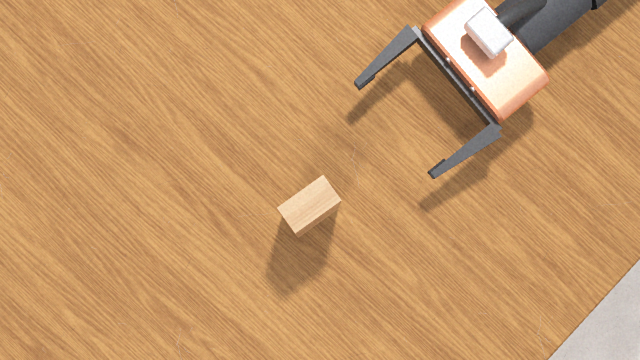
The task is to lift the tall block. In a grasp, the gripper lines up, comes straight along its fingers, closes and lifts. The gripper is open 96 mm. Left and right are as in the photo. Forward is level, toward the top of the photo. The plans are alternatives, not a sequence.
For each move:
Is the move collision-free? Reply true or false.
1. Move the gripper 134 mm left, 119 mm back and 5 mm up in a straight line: false
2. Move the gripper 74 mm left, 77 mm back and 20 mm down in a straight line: true
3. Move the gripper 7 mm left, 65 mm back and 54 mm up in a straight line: true
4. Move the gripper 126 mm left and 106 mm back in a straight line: false
